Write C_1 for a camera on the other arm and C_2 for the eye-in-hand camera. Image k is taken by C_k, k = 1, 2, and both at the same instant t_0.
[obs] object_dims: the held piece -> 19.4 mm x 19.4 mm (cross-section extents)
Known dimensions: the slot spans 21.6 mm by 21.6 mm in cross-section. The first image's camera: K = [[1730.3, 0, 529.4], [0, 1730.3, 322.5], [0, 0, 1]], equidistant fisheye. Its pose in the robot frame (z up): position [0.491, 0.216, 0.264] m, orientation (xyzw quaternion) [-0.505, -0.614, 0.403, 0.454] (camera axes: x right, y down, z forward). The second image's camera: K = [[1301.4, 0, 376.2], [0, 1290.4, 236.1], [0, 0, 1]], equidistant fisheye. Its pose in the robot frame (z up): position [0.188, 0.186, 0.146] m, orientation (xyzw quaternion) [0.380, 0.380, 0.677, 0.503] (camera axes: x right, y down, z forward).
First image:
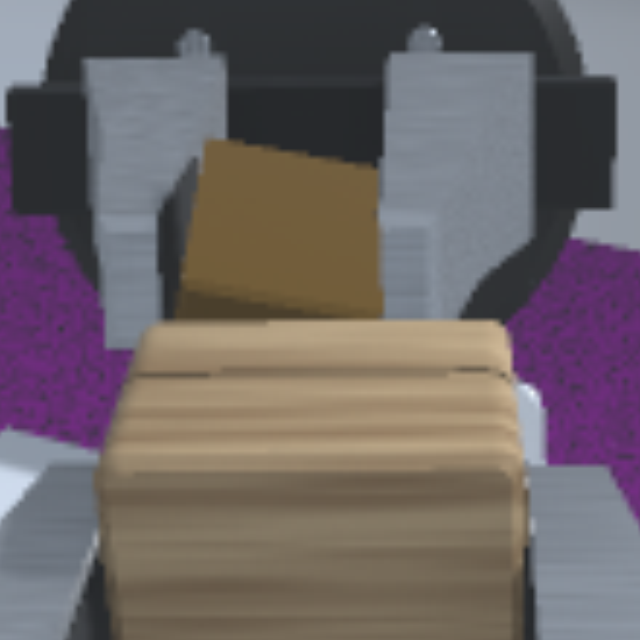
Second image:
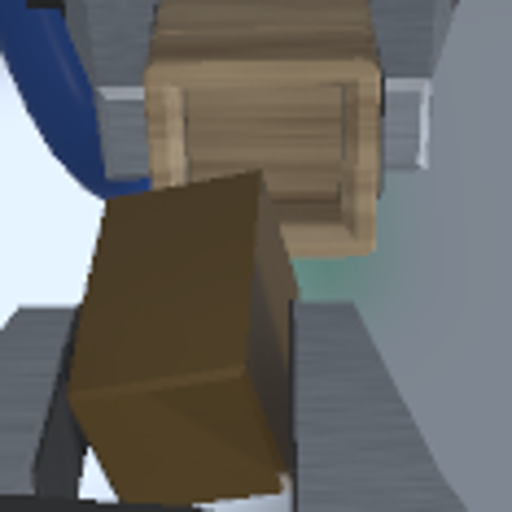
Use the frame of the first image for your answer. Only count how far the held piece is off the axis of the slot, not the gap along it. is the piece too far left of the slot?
yes
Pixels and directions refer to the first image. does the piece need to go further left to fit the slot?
no
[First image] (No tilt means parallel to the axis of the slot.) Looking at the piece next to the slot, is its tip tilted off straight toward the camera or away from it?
Its tip is tilted off away from the camera.
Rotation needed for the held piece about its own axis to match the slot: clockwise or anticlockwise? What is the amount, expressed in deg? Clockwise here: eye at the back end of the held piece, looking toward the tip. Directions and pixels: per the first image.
13° clockwise
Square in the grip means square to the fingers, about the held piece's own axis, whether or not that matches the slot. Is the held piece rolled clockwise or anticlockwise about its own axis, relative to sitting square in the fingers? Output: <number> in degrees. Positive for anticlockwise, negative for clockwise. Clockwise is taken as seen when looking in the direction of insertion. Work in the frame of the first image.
13
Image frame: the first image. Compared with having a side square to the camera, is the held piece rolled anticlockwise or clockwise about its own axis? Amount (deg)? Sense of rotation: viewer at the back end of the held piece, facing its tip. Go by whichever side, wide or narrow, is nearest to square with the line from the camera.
6° anticlockwise
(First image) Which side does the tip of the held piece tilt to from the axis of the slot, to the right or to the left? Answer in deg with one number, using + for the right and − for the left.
3
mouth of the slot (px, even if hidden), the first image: [328, 483]
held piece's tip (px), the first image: [264, 386]
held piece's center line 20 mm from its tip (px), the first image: [271, 288]
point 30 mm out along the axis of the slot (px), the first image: [340, 337]
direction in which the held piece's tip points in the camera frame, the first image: [0.10, 0.49, -0.87]
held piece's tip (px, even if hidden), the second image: [205, 242]
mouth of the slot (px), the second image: [263, 165]
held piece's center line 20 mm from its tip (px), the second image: [192, 352]
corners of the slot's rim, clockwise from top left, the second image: [179, 96], [343, 93], [342, 230], [188, 232]
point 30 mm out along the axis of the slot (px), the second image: [260, 293]
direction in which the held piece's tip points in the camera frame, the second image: [-0.02, -0.62, 0.79]
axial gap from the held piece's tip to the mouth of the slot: 18.6 mm
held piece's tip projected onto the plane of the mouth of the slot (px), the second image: [212, 167]
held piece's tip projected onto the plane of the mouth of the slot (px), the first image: [249, 481]
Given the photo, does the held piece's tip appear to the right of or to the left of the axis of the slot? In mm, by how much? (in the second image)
6.9 mm left
